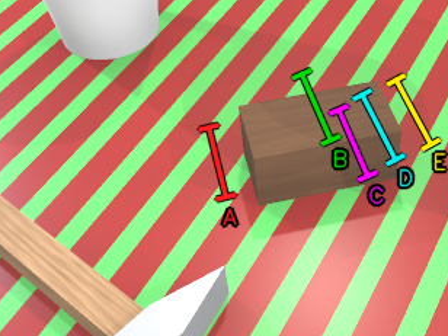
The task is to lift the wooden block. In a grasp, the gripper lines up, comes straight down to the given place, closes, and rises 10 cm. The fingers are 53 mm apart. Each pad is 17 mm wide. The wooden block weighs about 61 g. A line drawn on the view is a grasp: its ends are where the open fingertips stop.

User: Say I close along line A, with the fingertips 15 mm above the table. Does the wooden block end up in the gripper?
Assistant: No
